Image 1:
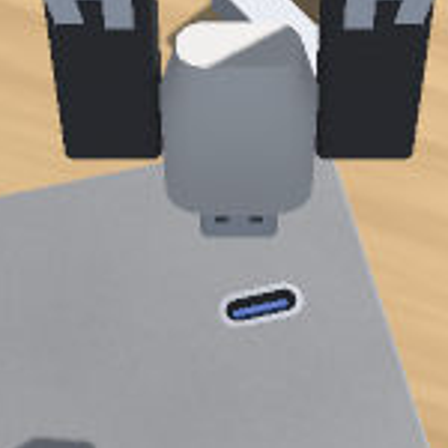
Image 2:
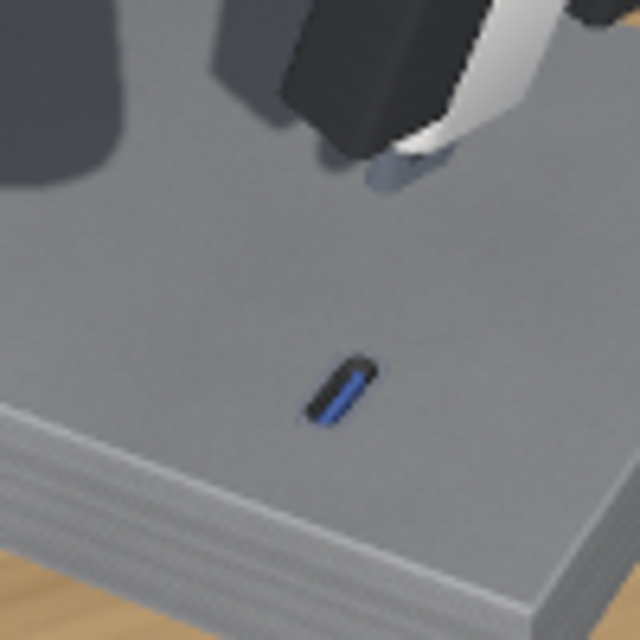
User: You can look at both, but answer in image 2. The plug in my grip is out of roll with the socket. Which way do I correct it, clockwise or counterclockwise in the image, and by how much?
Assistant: Counterclockwise, by 15.6°.
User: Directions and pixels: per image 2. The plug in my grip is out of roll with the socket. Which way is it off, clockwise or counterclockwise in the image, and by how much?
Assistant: Clockwise, by 15.6°.
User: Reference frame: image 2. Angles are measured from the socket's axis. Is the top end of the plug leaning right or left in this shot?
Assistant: Right.
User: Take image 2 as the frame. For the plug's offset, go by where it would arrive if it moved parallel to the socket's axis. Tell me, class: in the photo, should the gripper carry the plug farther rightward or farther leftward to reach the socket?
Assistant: It should carry it farther leftward.
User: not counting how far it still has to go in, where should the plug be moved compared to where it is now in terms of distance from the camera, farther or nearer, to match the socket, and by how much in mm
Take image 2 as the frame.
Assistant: nearer, 2 mm
